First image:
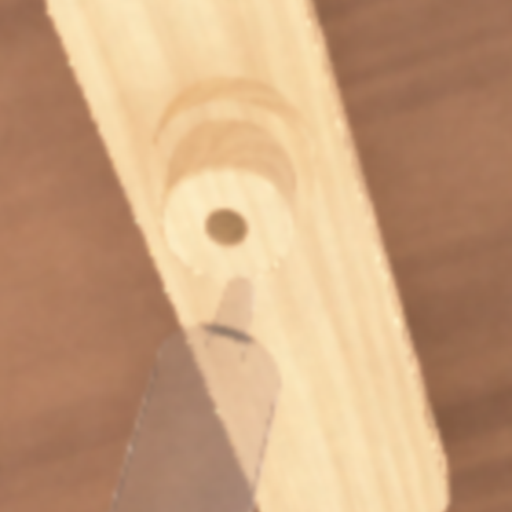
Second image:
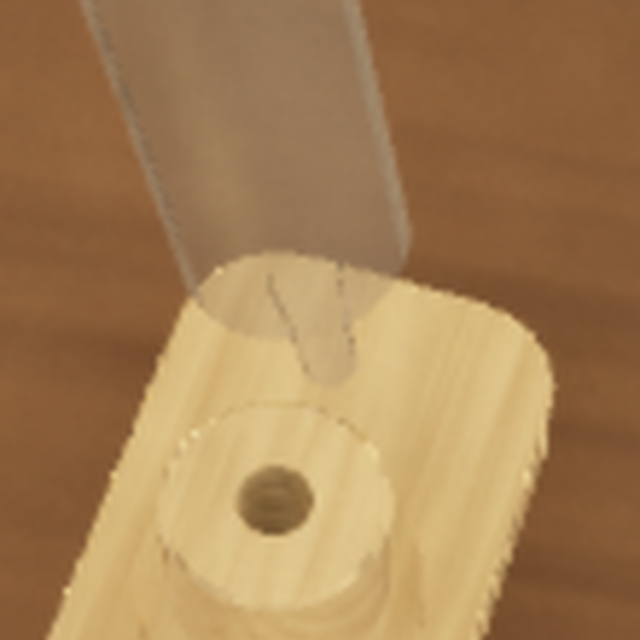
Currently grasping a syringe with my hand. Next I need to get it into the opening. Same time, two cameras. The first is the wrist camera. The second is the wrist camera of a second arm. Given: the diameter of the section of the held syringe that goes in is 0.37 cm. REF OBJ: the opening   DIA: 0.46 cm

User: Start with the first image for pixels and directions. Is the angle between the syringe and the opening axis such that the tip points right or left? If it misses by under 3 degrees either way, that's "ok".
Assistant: right
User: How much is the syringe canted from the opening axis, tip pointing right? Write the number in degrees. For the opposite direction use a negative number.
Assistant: +6
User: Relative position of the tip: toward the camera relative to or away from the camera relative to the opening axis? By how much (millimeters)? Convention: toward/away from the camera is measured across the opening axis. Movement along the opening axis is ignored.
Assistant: toward, 2.7 mm
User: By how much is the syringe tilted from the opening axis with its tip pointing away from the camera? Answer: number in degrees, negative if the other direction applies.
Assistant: -6
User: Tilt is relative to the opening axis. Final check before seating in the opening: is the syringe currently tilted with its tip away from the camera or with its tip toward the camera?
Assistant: It is tilted with its tip 6° toward the camera.
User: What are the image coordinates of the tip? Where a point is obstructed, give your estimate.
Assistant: (241, 289)
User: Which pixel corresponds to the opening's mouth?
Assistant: (226, 227)
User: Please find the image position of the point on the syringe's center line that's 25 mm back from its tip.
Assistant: (192, 474)
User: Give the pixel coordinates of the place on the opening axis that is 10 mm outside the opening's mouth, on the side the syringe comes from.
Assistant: (219, 282)
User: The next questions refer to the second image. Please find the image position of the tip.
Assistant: (330, 364)
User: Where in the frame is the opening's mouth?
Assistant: (274, 500)
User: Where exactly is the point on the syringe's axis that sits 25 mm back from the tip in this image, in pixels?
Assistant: (248, 89)
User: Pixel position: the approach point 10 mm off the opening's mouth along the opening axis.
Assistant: (269, 415)
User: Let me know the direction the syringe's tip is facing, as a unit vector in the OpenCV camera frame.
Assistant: [0.14, 0.37, 0.92]
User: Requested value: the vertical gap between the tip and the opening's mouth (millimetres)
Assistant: 14.5 mm
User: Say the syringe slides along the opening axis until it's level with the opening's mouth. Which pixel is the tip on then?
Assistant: (332, 491)
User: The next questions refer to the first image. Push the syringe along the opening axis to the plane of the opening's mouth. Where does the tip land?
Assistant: (249, 208)
